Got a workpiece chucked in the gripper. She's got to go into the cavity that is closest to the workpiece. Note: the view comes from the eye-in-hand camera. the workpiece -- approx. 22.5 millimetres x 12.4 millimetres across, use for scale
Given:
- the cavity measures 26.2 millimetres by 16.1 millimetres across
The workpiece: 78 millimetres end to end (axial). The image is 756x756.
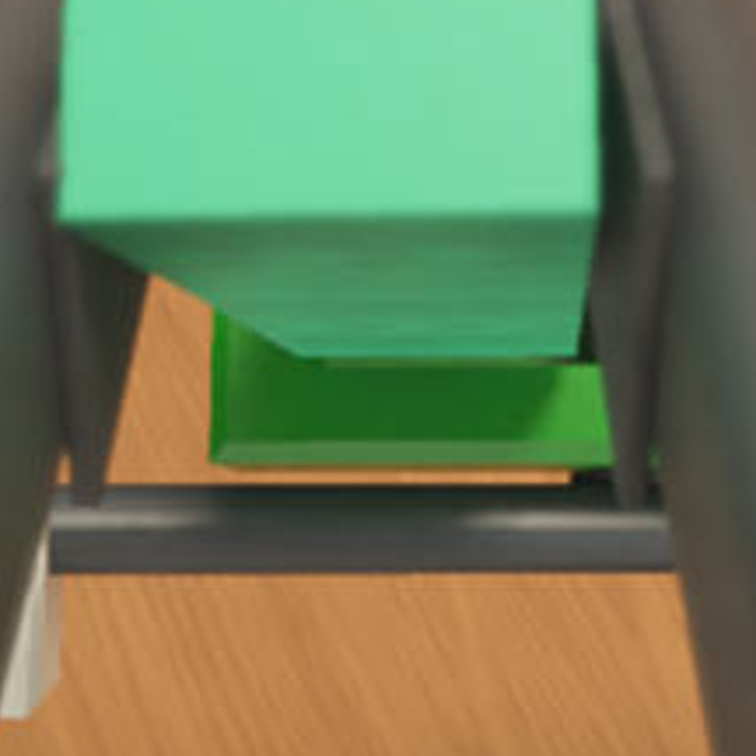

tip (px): (437, 282)
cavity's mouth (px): (461, 271)
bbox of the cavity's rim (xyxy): [306, 177, 617, 366]
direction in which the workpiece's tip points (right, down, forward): [0.08, 0.19, 0.98]
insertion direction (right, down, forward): [0.03, 0.21, 0.98]
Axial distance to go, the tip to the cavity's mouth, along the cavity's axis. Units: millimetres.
Can't tell exactly from nearly end-on: about 0 to 11 mm. A side view would settle it.
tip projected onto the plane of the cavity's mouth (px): (437, 287)
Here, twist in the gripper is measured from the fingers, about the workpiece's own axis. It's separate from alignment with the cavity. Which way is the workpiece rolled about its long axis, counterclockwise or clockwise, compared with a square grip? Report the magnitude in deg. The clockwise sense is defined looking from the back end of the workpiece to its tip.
0°
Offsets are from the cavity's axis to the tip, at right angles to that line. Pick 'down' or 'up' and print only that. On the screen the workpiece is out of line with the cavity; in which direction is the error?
down
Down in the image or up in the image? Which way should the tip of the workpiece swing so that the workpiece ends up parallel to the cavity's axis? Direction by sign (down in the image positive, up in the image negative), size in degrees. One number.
1
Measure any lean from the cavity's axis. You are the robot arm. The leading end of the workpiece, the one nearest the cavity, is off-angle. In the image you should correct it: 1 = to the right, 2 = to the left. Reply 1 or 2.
2
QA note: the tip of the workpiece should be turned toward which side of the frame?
Left
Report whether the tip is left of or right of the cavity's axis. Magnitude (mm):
2.0 mm left
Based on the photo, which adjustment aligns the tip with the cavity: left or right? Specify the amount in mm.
2.0 mm right
